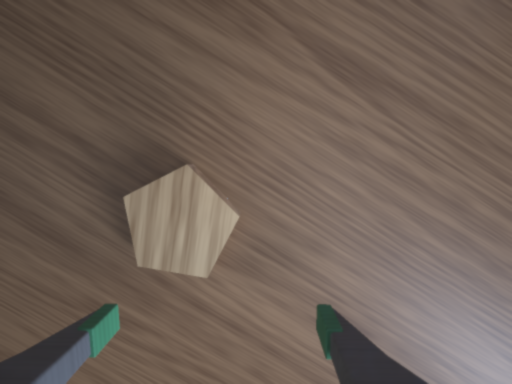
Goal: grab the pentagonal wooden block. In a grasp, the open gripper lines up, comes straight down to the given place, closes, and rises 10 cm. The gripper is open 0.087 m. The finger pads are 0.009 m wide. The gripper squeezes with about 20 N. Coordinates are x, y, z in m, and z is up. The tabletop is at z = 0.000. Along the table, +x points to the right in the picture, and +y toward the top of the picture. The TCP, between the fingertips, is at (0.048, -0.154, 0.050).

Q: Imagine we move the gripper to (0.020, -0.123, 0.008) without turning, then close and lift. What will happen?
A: It's held firmly, and lifts cleanly.
